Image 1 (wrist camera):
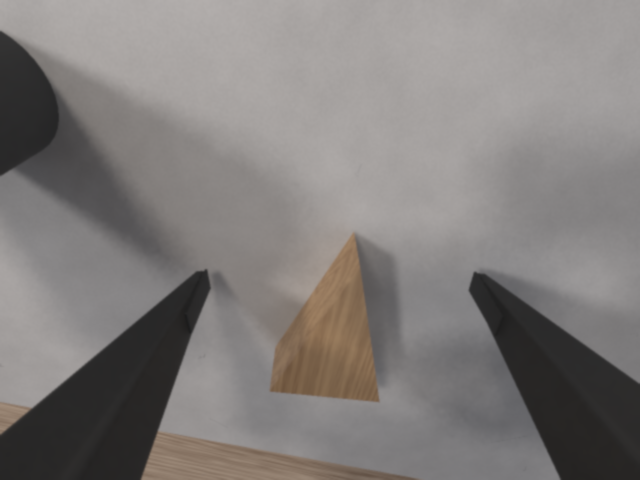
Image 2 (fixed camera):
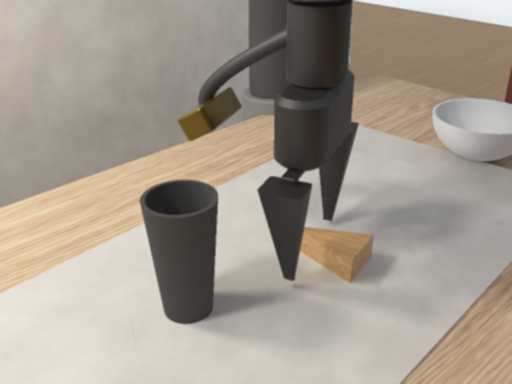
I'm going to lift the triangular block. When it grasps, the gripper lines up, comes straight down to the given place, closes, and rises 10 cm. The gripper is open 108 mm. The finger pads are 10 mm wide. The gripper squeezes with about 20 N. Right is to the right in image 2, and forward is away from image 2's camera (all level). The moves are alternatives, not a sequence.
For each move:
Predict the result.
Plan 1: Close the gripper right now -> It's held firmly, and lifts cleanly.
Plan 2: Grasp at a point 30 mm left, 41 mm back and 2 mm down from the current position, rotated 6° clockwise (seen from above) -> A finger hits the triangular block on the way in.
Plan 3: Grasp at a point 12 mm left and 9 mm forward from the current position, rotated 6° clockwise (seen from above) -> It's held firmly, and lifts cleanly.
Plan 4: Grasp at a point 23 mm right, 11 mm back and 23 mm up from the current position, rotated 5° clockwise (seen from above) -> A finger catches its edge, and pushes it aside.
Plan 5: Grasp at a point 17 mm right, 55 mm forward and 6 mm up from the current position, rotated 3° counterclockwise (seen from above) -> A finger hits the triangular block on the way in.
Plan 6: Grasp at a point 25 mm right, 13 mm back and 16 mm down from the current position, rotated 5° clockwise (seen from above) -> A finger hits the table on the way in.
